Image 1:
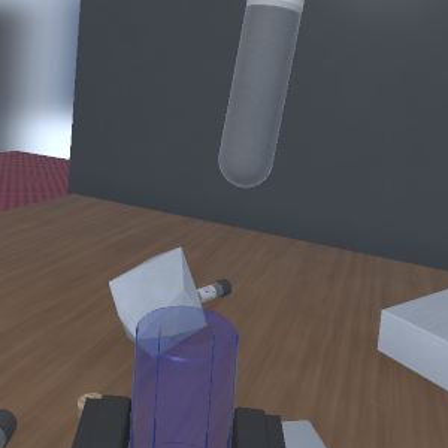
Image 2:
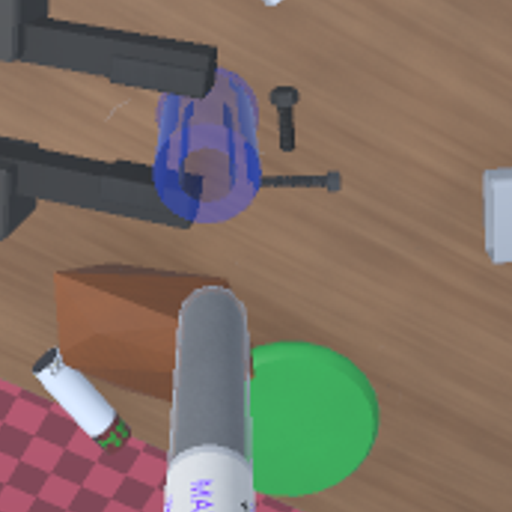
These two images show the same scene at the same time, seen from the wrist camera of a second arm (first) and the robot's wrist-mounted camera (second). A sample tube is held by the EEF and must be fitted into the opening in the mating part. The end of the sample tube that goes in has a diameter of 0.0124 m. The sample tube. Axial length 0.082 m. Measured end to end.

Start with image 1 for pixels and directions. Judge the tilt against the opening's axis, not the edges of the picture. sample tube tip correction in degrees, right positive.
6
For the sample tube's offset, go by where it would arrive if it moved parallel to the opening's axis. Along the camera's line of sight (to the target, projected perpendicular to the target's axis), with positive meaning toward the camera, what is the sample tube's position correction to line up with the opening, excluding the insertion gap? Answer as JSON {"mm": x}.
{"mm": 2.9}
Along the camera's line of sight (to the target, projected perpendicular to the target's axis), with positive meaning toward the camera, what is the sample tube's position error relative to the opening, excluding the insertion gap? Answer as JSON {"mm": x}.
{"mm": -2.9}
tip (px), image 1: (240, 185)
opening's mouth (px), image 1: (187, 329)
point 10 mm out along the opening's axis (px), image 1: (190, 287)
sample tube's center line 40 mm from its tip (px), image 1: (272, 13)
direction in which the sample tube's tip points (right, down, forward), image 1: [-0.17, 0.98, 0.07]
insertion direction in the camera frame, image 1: [-0.06, 1.00, 0.06]
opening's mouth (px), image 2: (207, 175)
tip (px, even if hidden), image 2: (213, 300)
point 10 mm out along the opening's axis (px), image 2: (207, 194)
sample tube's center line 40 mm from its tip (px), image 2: (210, 474)
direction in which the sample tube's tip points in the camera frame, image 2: [0.01, -0.40, 0.92]
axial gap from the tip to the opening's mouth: 33.9 mm
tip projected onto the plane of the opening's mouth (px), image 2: (212, 218)
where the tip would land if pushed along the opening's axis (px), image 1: (230, 327)
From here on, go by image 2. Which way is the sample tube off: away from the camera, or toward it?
away
